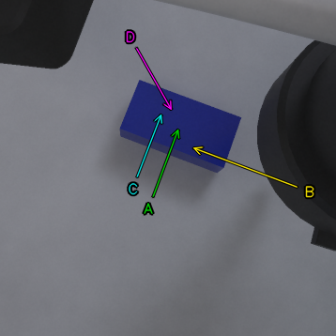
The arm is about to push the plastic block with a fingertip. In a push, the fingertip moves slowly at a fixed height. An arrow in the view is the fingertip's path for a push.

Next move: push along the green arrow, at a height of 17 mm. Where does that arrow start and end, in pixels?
From [153, 196] to [178, 130]

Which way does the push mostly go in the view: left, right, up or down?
up

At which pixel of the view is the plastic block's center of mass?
[178, 127]

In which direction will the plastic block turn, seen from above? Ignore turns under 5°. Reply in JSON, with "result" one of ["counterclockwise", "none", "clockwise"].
{"result": "none"}
